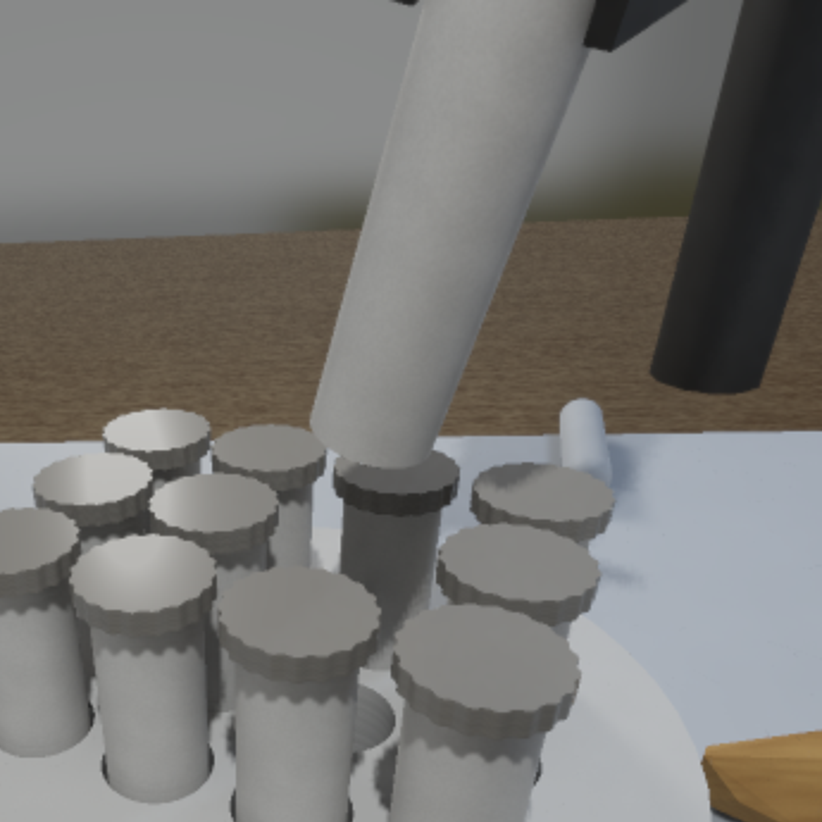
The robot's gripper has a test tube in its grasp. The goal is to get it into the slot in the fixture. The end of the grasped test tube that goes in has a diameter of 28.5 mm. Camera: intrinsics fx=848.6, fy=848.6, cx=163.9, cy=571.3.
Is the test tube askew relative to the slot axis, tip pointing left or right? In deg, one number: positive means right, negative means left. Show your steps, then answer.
Tip at (369, 436)
50 mm back along its center line: (443, 215)
If it were straight, that would be at (388, 202)
The difference has a component of 55.0 px right
At about 5.3 px/mm, that's 55.0 / 5.3 = 10.4 mm
Its rear end leans asin(10.4 / 50) = 12° that way, so its tip points left
Final answer: -12

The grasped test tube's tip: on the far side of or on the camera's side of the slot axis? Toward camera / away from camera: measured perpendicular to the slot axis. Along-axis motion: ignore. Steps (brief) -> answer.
Tip at (369, 436), slot at (340, 714)
Gap along the axis ≈ 90.0 mm
Pushed straight in, it lands at (346, 728)
Its miss has a component of 13.6 px towards the camera
Scale that way ≈ 2.32 px/mm
Offset = 13.6 / 2.32 = 5.9 mm
Final answer: camera's side

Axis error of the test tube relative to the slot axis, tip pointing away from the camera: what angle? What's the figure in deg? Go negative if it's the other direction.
8
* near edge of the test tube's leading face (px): (366, 465)
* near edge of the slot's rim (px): (337, 752)
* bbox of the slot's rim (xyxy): [285, 680, 395, 752]
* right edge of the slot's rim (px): (395, 720)
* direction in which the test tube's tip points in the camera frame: [-0.12, 0.74, 0.66]
